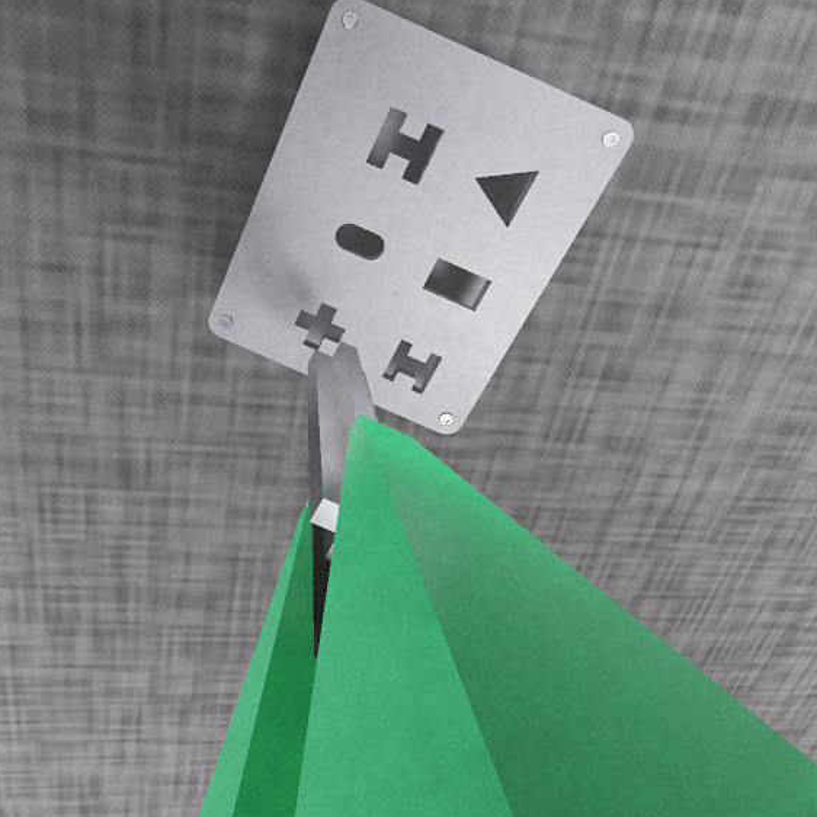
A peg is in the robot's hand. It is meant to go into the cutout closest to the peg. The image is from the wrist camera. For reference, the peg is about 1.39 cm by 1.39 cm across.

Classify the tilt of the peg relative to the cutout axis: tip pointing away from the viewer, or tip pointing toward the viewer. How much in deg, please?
1 deg away
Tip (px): (336, 367)
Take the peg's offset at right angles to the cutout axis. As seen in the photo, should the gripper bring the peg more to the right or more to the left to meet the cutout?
It should bring it more to the left.
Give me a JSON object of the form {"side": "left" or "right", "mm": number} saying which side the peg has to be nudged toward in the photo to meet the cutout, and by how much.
{"side": "left", "mm": 5.9}
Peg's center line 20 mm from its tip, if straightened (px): (332, 404)
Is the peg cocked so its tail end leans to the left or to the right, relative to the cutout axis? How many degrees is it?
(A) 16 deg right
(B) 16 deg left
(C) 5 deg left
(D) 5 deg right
D
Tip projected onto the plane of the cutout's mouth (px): (339, 330)
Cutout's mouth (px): (319, 327)
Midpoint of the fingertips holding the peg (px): (354, 471)
